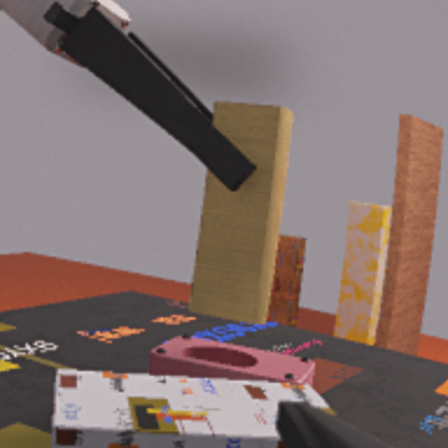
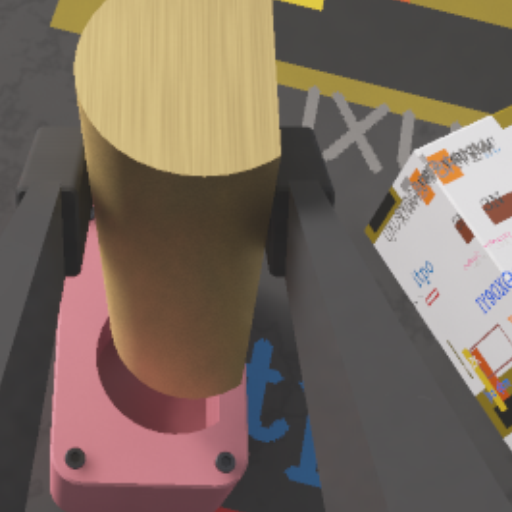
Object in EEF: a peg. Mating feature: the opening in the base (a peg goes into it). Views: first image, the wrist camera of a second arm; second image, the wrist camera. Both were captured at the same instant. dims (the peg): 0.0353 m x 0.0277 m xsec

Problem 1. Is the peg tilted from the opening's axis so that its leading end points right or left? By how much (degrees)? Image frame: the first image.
Left, 2.7 degrees

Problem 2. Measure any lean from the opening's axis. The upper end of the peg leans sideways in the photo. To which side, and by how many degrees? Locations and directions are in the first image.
Right, 2.7°

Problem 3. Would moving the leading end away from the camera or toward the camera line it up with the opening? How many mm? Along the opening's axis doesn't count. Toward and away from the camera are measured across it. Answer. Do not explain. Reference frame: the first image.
Away, 2.4 mm

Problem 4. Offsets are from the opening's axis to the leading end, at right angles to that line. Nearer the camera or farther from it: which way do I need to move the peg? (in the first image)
Farther from it.

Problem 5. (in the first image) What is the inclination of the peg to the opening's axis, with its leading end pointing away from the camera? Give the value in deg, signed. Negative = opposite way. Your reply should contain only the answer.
-5.8

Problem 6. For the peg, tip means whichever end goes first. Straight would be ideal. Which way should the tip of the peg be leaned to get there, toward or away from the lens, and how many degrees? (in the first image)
Away from the lens, 5.8°
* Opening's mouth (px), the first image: (219,356)
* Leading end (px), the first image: (226,316)
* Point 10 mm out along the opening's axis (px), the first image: (221,335)
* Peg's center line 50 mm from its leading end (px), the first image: (242,203)
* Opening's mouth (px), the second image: (173,356)
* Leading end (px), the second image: (192,319)
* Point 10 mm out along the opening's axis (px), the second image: (178,341)
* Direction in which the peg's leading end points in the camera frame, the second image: [0.00, 0.49, 0.87]
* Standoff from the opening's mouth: 19.2 mm
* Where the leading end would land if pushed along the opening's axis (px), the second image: (182,348)
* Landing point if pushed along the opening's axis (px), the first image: (221,358)
